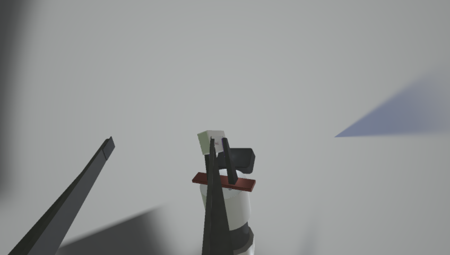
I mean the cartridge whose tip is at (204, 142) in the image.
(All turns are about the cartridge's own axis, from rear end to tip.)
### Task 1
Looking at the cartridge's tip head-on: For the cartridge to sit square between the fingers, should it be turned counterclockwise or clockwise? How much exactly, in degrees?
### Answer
21 deg clockwise
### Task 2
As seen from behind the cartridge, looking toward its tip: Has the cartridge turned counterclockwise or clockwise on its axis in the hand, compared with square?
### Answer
clockwise
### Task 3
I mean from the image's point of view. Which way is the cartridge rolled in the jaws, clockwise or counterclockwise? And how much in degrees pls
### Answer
21 deg counterclockwise
